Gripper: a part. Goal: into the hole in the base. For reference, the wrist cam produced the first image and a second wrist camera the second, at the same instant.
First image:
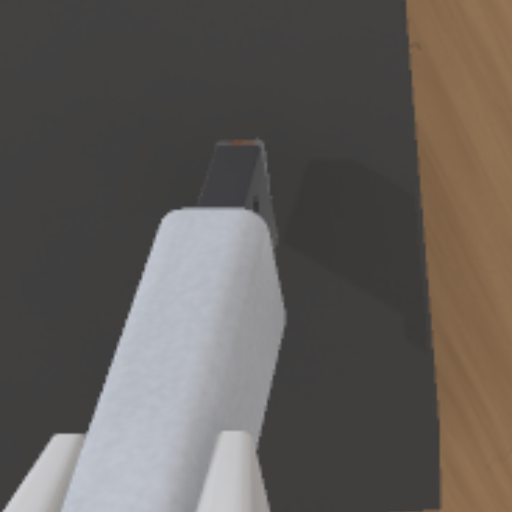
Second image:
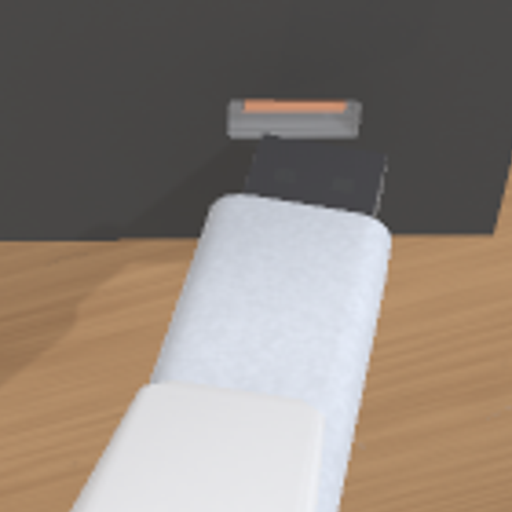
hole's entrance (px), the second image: (295, 119)
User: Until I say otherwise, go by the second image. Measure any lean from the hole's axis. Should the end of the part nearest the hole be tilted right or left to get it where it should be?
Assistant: left
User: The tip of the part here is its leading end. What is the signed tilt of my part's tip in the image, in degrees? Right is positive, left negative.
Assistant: 14°
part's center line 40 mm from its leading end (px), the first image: (160, 501)
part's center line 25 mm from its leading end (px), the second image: (271, 346)
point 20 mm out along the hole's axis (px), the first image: (222, 282)
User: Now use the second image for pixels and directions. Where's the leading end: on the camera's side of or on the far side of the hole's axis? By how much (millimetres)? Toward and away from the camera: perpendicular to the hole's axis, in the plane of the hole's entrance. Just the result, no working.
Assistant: far side, 1.3 mm
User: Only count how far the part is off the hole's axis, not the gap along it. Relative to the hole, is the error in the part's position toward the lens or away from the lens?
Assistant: Away from the lens
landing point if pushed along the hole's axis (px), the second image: (319, 126)
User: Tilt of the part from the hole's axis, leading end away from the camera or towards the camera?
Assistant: away
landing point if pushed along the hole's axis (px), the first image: (252, 173)
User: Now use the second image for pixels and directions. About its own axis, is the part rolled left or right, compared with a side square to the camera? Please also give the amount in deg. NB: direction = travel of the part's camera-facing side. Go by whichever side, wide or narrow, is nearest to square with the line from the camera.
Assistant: left, 7°
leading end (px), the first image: (247, 191)
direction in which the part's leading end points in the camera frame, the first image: [0.00, -0.62, 0.79]
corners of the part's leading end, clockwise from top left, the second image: (261, 131), (387, 153), (382, 188), (258, 167)
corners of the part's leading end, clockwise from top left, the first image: (215, 144), (260, 143), (278, 236), (235, 237)
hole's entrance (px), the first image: (246, 195)
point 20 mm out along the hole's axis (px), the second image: (309, 277)
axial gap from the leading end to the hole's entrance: 4.6 mm
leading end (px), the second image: (323, 160)
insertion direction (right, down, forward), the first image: [-0.09, -0.40, 0.91]
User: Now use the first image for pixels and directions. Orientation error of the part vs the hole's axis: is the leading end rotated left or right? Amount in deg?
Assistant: 0°
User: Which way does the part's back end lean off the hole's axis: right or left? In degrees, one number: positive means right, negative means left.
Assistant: 0
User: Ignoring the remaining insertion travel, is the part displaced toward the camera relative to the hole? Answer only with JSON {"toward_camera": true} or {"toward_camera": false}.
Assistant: {"toward_camera": true}
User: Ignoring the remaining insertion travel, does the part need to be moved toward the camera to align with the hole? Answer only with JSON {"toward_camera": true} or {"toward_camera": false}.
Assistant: {"toward_camera": false}
